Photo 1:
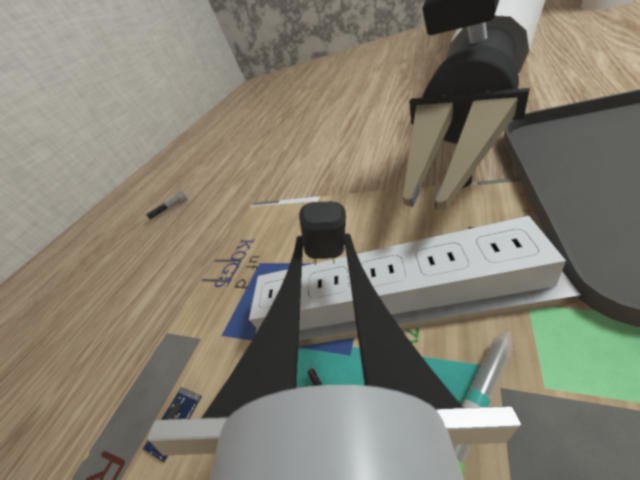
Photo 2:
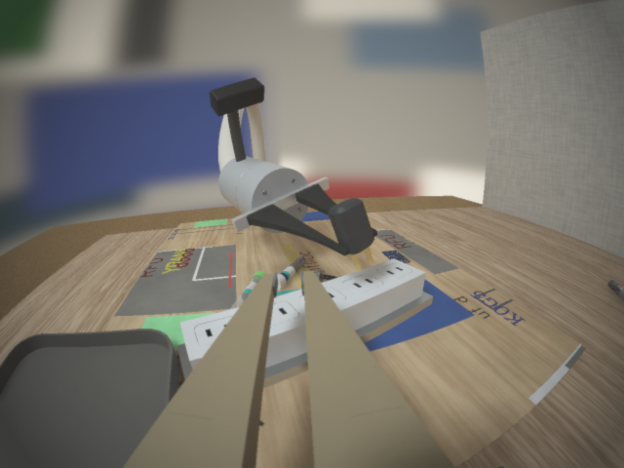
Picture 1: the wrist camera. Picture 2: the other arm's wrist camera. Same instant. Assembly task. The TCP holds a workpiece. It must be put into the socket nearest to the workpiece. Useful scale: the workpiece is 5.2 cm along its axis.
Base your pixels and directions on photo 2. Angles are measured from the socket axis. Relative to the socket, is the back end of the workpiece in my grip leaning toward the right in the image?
No

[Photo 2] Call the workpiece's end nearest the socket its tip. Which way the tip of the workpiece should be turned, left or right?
It should be turned to the left.

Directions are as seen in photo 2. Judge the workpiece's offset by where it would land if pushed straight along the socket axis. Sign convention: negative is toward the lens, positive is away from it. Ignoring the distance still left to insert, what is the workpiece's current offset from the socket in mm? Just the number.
-5.5
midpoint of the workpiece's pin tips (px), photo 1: (324, 260)
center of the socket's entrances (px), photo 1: (327, 281)
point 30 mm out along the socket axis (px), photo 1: (314, 254)
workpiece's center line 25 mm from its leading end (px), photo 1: (323, 240)
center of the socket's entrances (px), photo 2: (363, 283)
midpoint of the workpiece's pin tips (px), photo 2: (365, 266)
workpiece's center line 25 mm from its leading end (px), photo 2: (355, 237)
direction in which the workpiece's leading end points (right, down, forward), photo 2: [0.35, 0.90, 0.26]
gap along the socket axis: 17.6 mm
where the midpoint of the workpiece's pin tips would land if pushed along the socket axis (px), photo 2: (363, 286)
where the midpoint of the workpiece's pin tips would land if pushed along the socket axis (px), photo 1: (332, 276)
